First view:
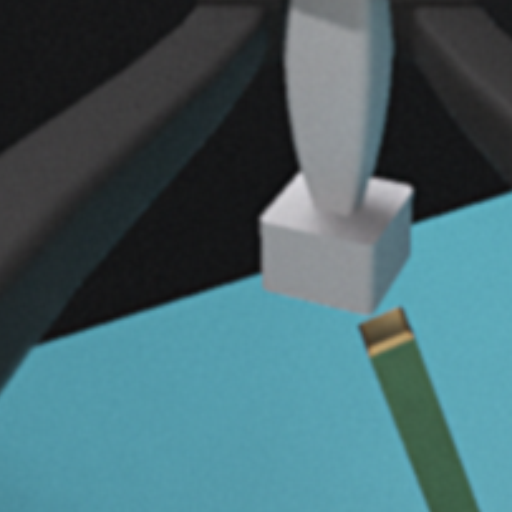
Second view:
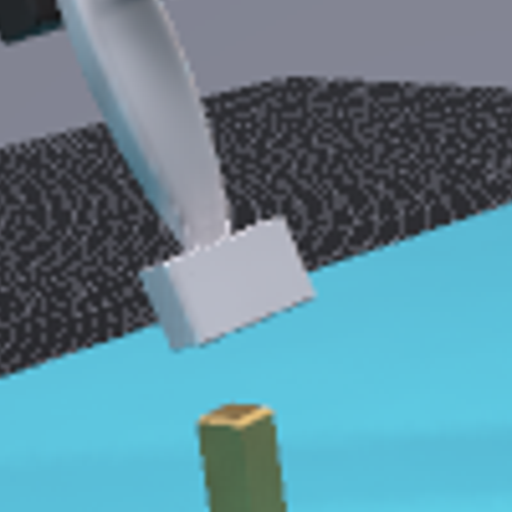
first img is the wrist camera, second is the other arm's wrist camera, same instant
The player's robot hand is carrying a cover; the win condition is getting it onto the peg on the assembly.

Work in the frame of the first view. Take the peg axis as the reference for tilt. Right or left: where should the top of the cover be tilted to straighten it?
left

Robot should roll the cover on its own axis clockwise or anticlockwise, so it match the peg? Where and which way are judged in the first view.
anticlockwise

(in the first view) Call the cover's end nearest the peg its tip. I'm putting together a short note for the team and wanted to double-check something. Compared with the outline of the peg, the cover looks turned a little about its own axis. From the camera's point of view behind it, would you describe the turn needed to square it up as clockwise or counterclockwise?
Counterclockwise
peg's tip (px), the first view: x=384, y=327
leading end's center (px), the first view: x=337, y=272
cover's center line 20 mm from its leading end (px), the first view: x=338, y=114
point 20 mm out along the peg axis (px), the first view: x=332, y=191
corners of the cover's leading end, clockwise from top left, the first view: x=307, y=230, x=412, y=254, x=372, y=319, x=259, y=291
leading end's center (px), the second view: x=243, y=324
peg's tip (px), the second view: x=234, y=411
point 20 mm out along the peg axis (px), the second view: x=208, y=226
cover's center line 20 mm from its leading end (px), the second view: x=166, y=142
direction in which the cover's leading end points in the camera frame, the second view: [0.36, 0.90, 0.24]
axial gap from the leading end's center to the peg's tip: 10 mm
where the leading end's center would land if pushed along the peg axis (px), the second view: x=255, y=413
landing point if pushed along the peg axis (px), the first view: x=363, y=336
